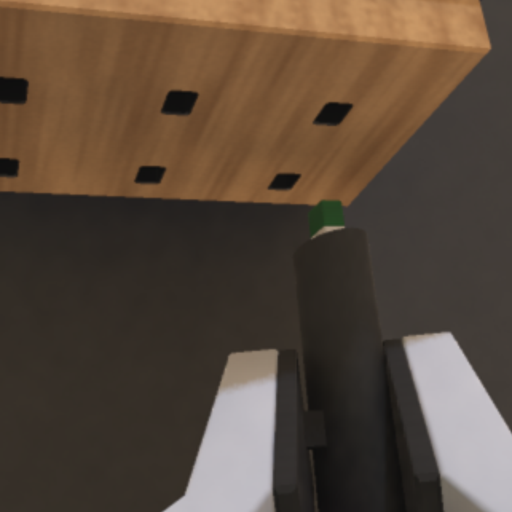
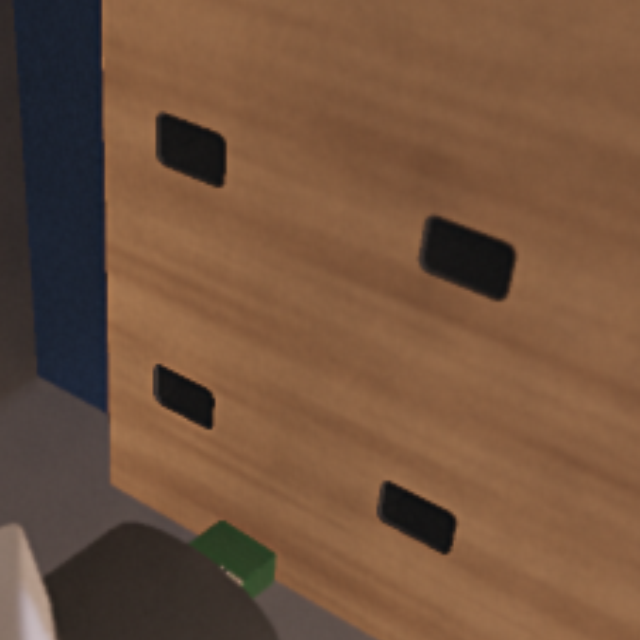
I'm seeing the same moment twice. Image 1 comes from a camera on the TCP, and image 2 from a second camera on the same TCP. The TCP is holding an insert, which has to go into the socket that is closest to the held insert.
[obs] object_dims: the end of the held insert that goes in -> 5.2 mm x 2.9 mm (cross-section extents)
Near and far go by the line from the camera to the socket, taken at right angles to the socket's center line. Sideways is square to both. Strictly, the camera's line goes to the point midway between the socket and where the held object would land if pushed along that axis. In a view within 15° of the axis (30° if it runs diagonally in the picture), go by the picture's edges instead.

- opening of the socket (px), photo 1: (332, 114)
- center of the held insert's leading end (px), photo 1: (324, 206)
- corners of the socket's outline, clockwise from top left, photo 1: (327, 102), (352, 104), (337, 125), (313, 123)
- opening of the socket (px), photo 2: (415, 517)
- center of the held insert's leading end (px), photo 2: (247, 550)
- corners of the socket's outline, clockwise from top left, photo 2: (384, 481), (455, 517), (447, 553), (378, 517)
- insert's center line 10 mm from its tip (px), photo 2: (145, 627)
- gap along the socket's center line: 10.2 mm
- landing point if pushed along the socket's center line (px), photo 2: (338, 476)
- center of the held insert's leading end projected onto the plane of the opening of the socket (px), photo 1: (315, 137)
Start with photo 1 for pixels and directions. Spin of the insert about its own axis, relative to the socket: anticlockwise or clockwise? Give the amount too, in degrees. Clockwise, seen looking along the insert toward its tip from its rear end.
1 degree clockwise
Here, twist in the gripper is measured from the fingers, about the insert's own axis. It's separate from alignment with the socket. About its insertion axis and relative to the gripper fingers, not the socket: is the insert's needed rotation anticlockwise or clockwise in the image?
anticlockwise
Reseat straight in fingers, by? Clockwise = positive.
-24°
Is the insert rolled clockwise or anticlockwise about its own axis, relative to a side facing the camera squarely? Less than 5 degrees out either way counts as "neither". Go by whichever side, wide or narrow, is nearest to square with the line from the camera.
clockwise
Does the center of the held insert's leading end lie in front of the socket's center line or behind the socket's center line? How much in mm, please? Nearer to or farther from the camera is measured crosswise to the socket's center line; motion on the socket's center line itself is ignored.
5.9 mm behind
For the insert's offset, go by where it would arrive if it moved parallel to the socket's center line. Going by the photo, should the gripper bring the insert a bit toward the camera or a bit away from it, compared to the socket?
A bit toward the camera, 5.9 mm.
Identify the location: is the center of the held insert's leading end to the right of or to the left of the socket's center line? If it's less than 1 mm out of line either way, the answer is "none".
left
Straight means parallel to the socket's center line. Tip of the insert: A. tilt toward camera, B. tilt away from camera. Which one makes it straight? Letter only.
B
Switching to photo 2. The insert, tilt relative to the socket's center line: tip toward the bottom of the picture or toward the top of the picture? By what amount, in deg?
2 degrees down
